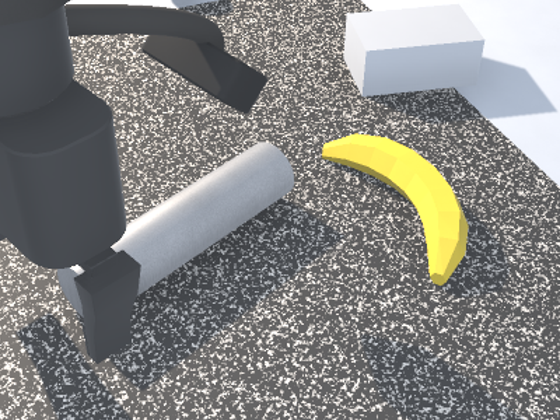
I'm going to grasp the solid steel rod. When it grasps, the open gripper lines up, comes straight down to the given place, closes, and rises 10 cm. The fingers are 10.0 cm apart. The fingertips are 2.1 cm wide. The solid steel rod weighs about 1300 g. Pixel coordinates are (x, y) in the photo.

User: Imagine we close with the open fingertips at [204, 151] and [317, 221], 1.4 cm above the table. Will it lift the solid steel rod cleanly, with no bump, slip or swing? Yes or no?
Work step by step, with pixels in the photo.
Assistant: Way in: clear.
The fingers overlap it by 2.4 cm from their tips.
Width at the pads: 3.6 cm
Once gripped, the pads press on it head-on.
Weight: about 1300 g
Center of mass: [183, 226], 6.3 cm horizontally from the middle of where it's gripped
That's more twist than the pads can resist.
Answer: No
